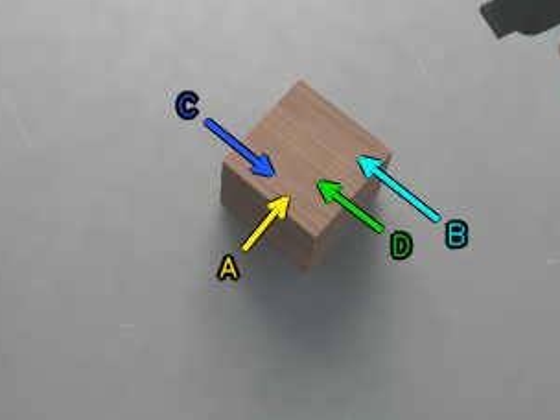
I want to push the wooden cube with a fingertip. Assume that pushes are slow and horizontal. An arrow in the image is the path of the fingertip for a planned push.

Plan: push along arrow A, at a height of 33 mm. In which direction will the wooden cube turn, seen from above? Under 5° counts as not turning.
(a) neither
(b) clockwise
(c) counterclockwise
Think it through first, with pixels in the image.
The push goes from [245, 248] to [285, 199].
In the image, it goes mostly up.
The center of mass is at [303, 178].
The push's line passes through the center of mass.
Pushing up, through the center of mass, slides it with almost no turn.
Answer: a
